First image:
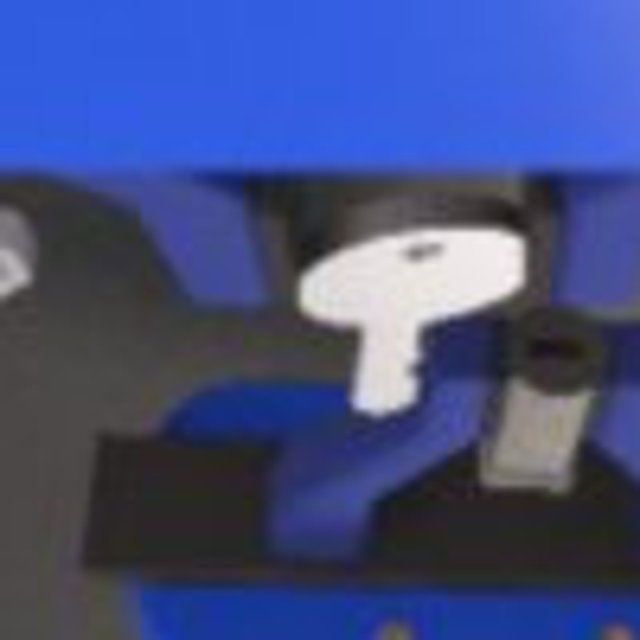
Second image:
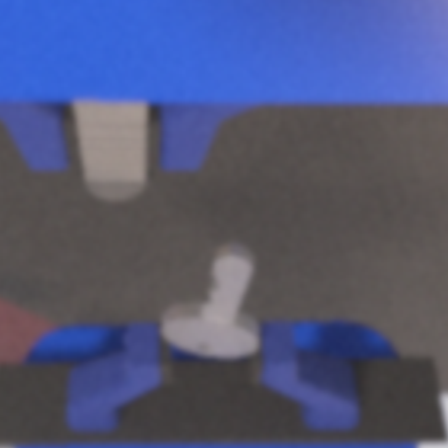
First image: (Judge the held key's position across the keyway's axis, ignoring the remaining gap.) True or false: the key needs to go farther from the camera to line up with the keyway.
True

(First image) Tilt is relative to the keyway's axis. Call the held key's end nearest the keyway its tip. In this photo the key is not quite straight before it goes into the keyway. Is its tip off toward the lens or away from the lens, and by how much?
Away from the lens, 8°

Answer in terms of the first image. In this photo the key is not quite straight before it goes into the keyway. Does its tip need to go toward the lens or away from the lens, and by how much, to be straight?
Toward the lens, 8°

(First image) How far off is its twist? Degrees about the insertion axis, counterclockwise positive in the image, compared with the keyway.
+10

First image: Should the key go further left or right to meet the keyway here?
right

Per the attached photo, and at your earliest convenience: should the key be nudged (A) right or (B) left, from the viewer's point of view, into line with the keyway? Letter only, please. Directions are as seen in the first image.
A

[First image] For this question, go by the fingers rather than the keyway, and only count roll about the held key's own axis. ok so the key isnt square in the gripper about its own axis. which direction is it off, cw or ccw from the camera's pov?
ccw

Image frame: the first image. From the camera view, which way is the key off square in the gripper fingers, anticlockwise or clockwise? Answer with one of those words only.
anticlockwise

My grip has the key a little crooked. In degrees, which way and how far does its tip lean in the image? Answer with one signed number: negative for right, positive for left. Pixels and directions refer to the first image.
4°

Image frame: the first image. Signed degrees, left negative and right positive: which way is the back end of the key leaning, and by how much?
+4°

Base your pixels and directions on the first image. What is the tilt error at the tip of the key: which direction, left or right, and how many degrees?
Left, 4°
